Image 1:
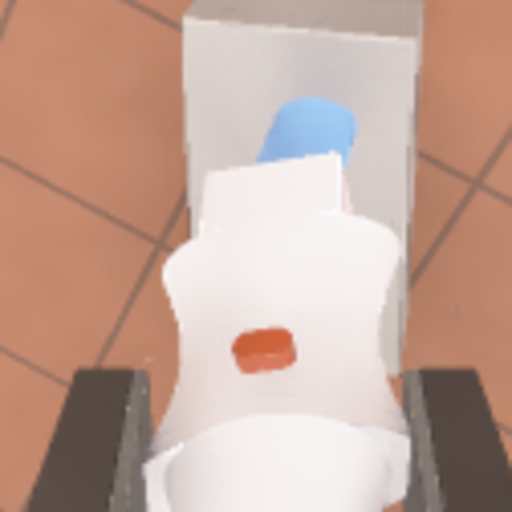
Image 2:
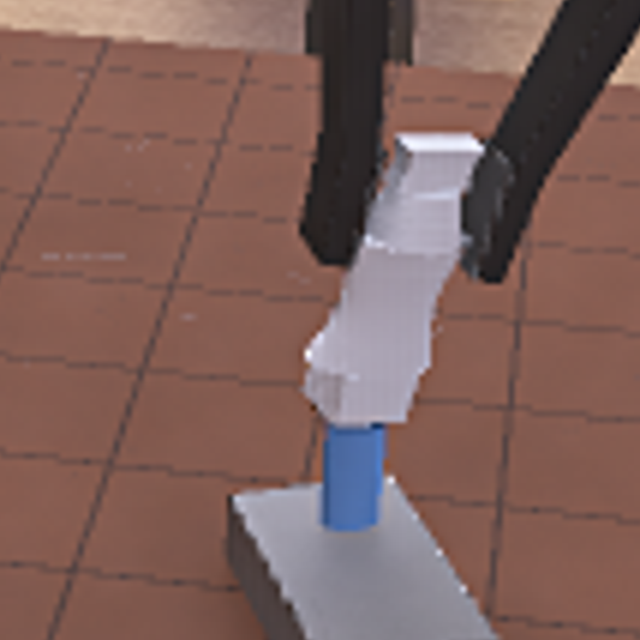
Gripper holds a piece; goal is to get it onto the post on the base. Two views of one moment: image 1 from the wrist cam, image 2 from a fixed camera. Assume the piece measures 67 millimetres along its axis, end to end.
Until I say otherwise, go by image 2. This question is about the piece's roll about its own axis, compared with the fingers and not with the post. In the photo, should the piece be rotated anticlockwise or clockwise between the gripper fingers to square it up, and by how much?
It should be rotated 12° clockwise between the fingers.

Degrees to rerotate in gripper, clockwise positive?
+12°

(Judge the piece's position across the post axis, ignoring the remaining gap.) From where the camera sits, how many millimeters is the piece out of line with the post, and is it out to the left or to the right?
1 mm, to the left

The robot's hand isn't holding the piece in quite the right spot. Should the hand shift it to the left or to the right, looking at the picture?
It should shift it to the right.

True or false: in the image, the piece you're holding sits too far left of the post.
True

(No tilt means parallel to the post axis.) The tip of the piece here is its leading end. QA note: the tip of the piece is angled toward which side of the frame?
Left

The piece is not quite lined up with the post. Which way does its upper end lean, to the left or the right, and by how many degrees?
To the right, 12°

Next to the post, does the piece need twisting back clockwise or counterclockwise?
clockwise

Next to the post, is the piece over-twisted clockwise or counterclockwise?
counterclockwise

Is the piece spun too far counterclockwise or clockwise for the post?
Counterclockwise

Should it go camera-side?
Yes.
